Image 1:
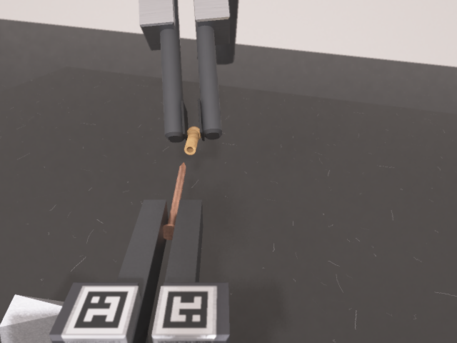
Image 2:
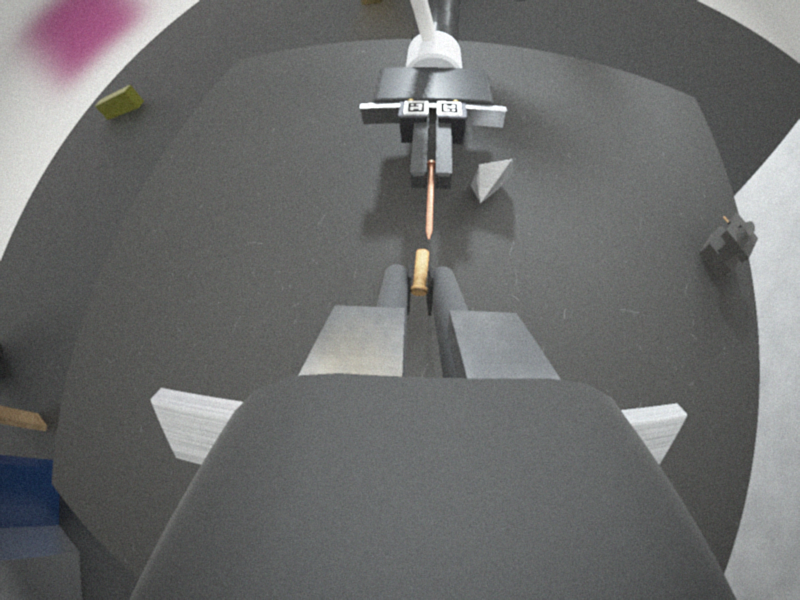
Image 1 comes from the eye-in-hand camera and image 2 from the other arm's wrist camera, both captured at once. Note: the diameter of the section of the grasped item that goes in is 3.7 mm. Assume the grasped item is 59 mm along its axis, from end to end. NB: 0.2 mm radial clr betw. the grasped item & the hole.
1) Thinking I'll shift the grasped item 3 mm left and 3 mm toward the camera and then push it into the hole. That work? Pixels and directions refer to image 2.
Not yet. Swing the grasped item's back end 2.4° right, pivoting on its tip. Then make that move, and push it straight in.

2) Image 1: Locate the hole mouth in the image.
(190, 149)

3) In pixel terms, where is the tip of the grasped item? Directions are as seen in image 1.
(183, 162)

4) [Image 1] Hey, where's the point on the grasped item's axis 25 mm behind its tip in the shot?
(179, 187)

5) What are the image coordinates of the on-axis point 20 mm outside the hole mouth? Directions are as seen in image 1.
(185, 166)

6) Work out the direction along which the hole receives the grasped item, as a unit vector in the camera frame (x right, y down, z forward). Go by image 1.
[0.04, -0.50, 0.86]

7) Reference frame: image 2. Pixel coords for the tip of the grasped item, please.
(428, 239)

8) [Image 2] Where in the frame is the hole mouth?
(422, 252)

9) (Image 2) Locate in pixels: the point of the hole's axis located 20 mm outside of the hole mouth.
(425, 222)

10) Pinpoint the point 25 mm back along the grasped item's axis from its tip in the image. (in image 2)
(430, 204)

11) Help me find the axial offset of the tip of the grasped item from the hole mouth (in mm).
10

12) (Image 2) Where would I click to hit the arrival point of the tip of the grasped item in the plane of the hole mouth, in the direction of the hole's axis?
(427, 255)

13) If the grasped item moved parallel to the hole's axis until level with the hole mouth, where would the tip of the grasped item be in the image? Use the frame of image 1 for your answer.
(186, 154)

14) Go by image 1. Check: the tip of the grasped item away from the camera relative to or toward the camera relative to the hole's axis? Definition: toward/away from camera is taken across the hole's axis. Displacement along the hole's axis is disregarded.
Away

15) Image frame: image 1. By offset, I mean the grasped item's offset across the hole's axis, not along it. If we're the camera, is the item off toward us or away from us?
away from us
